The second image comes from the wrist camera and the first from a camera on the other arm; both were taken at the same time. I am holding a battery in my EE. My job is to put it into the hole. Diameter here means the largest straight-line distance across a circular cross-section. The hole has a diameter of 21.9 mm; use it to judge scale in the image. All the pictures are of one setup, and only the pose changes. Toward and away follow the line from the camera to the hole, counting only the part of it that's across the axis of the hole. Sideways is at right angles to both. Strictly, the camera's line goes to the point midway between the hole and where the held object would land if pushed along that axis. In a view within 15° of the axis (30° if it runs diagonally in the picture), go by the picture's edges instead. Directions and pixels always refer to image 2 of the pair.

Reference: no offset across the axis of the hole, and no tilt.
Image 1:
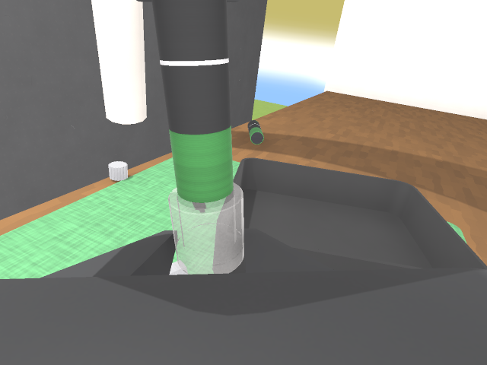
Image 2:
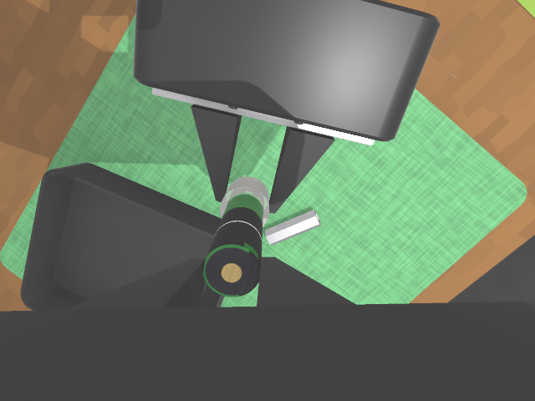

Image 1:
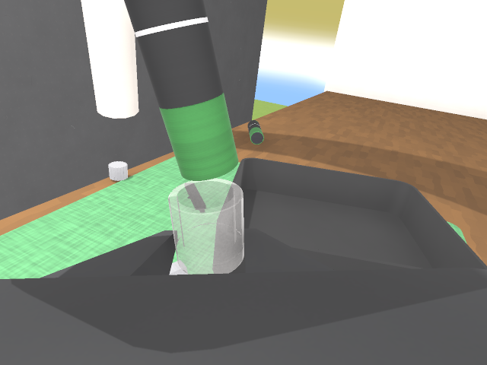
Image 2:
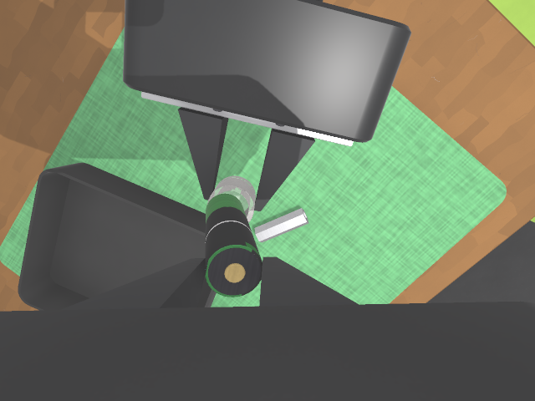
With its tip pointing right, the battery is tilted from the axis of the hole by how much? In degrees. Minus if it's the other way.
-10
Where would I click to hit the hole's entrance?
(230, 208)
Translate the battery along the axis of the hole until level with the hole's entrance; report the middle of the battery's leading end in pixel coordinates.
(227, 205)

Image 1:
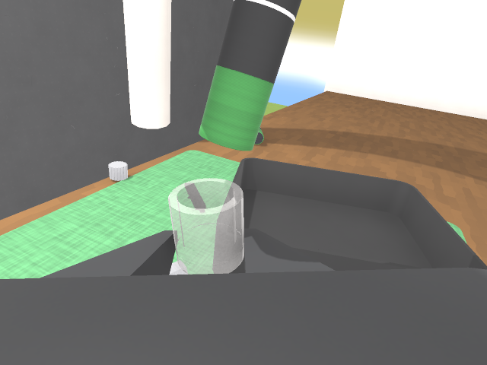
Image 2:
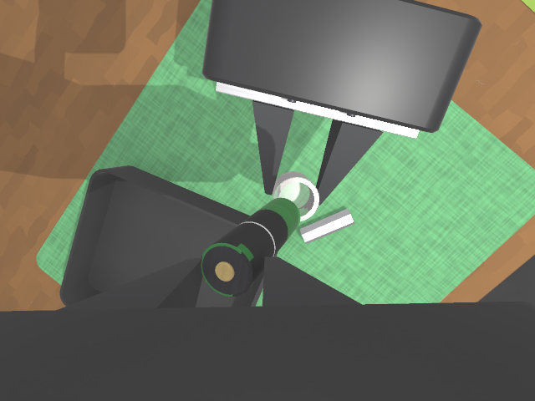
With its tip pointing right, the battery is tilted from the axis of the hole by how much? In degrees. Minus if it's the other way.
+20
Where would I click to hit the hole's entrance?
(296, 199)
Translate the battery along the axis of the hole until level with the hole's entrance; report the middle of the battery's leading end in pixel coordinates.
(280, 208)

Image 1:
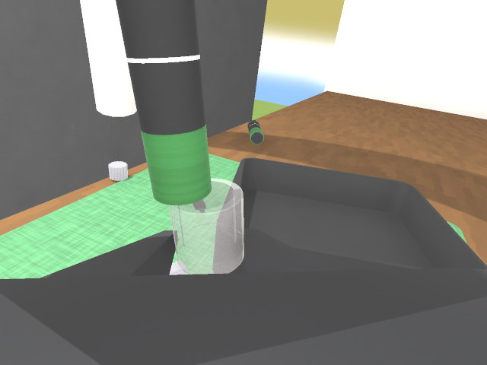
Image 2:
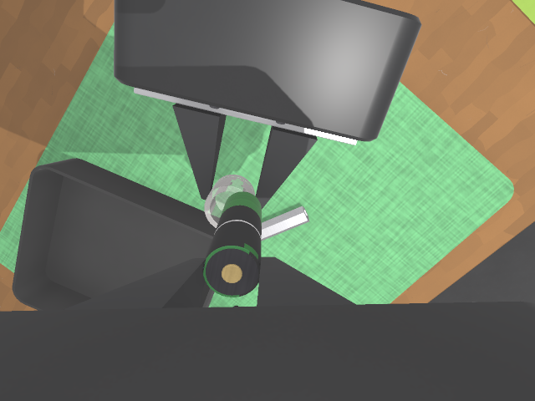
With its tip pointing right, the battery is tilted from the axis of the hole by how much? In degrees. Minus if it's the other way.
-1
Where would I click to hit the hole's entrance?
(228, 209)
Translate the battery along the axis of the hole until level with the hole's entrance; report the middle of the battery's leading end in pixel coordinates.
(243, 207)
